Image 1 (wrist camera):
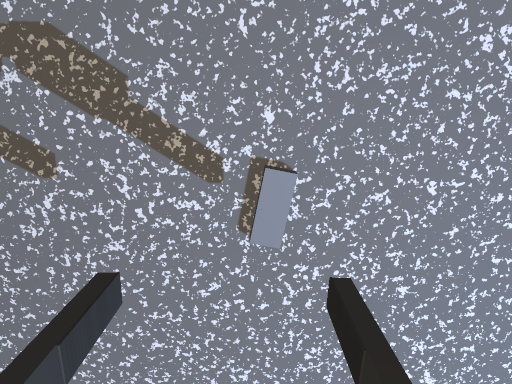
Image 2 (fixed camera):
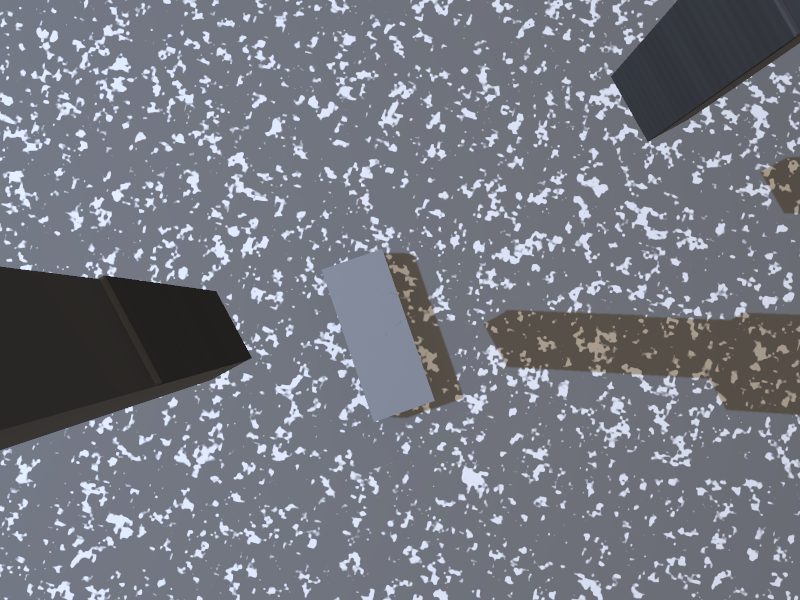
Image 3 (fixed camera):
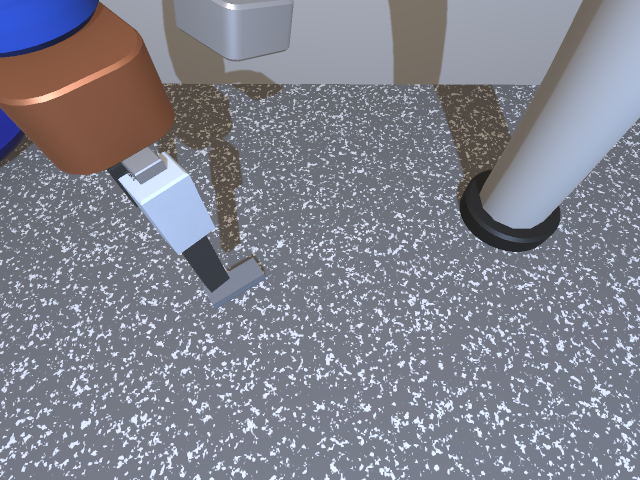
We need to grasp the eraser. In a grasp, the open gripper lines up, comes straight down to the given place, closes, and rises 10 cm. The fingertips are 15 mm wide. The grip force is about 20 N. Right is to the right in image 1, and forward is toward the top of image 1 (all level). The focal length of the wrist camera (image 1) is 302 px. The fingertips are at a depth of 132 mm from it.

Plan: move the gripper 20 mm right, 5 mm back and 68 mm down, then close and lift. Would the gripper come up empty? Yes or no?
No

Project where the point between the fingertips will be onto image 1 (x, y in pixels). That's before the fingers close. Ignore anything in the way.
[264, 238]

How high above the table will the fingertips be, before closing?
7 mm

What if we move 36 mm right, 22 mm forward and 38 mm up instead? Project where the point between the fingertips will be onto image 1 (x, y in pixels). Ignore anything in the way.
[333, 298]
